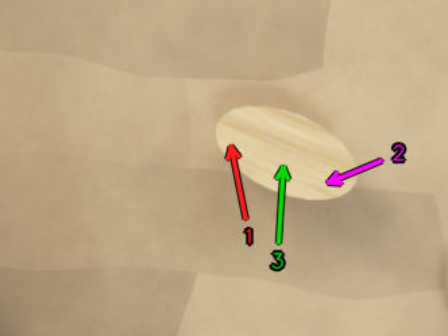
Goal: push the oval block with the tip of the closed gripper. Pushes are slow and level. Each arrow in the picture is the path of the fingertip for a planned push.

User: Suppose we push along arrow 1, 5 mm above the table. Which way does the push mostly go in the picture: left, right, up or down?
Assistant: up

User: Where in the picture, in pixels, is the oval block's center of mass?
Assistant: (285, 152)

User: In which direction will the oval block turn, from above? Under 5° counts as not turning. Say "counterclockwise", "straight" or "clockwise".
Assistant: clockwise
